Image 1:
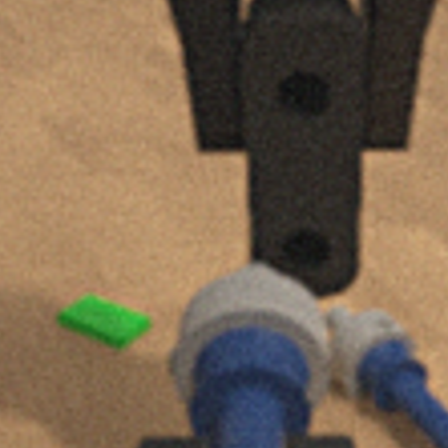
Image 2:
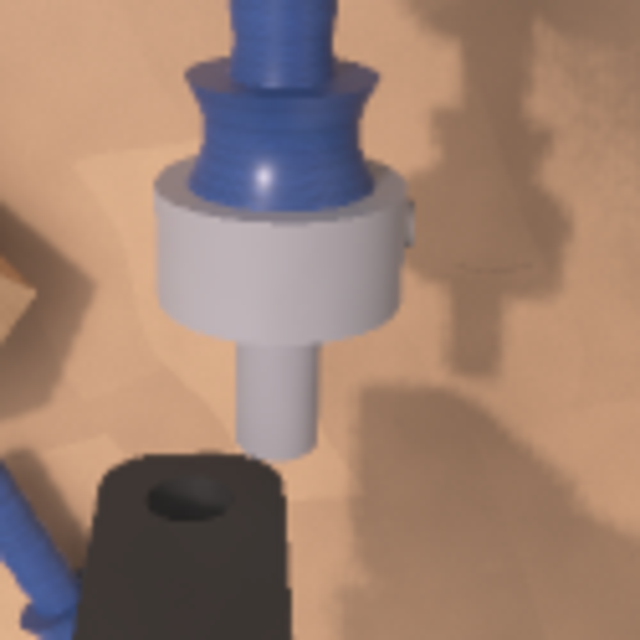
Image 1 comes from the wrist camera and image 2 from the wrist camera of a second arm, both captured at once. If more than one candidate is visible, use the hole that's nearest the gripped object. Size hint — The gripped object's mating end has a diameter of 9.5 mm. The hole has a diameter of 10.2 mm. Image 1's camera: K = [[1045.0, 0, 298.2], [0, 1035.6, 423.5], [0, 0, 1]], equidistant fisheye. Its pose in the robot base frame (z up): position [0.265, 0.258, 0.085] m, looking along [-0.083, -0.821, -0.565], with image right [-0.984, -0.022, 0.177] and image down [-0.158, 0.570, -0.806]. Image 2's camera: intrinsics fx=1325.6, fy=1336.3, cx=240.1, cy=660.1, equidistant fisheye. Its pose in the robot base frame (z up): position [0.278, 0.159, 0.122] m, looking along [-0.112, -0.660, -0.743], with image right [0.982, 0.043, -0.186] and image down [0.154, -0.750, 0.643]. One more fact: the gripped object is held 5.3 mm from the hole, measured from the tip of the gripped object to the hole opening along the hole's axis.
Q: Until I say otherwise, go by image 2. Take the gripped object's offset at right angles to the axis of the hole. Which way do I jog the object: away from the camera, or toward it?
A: toward
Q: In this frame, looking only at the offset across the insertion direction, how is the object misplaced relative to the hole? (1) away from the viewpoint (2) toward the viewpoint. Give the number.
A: 1
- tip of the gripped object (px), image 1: (254, 284)
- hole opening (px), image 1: (305, 252)
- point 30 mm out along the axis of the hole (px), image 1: (309, 336)
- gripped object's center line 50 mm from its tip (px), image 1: (249, 445)
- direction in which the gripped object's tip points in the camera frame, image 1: [-0.02, -0.61, 0.79]
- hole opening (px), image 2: (189, 499)
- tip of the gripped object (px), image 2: (276, 441)
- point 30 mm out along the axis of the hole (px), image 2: (184, 250)
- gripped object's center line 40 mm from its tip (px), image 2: (282, 101)
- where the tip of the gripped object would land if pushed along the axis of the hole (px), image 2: (276, 481)
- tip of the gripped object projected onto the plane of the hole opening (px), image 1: (254, 270)
